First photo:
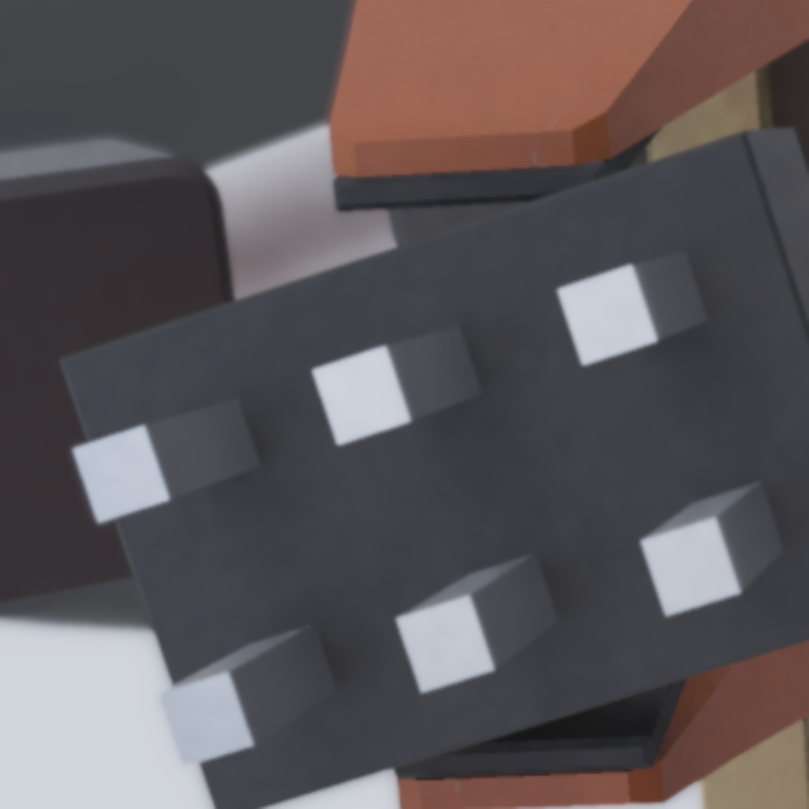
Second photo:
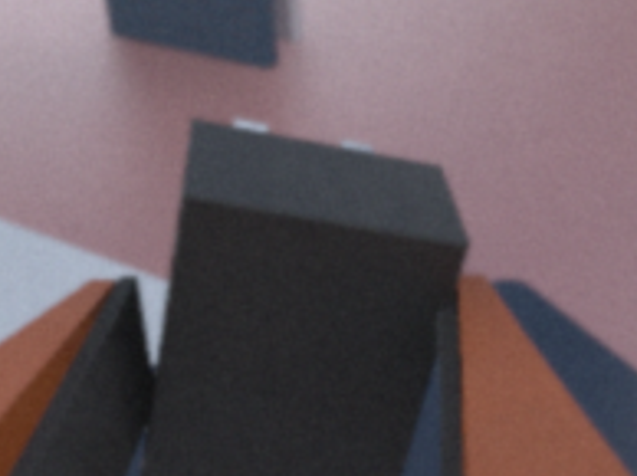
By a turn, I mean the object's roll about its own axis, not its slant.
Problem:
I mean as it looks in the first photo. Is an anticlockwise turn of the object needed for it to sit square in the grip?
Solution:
no
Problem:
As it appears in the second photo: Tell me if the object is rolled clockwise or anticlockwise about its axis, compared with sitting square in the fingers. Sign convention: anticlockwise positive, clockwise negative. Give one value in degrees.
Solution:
-15
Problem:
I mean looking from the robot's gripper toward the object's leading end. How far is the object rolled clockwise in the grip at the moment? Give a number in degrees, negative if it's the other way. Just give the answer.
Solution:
15
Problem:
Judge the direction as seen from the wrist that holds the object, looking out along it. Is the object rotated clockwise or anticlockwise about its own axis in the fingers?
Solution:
clockwise
